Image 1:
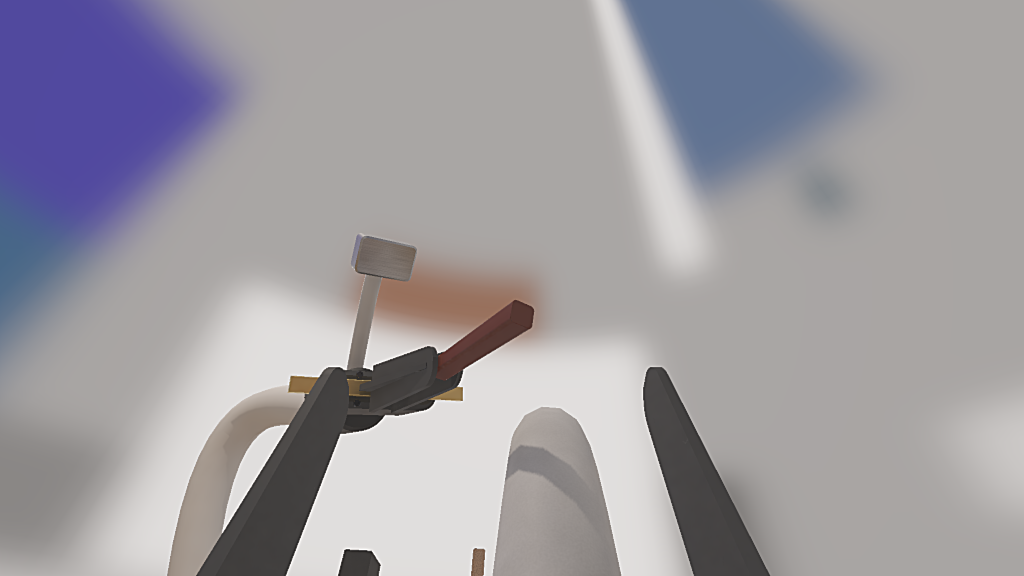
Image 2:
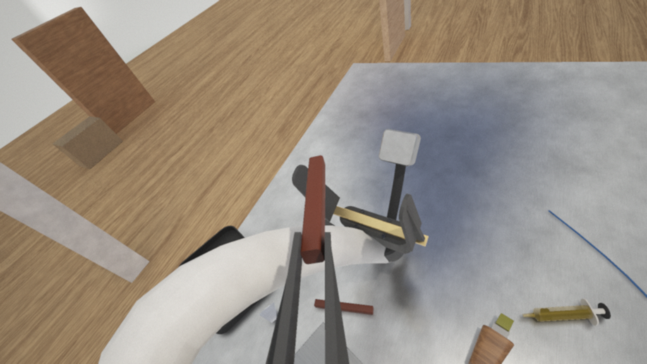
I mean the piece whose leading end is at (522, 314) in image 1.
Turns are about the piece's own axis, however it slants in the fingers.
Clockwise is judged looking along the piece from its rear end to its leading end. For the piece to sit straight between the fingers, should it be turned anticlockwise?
no
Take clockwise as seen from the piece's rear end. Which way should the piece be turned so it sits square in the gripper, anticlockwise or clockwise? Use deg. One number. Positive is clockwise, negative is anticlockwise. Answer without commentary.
+14
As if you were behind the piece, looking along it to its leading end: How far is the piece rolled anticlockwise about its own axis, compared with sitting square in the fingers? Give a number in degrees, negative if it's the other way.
+14
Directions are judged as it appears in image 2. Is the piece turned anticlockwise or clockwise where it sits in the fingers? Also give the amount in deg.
14° anticlockwise
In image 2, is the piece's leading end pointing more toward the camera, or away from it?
away
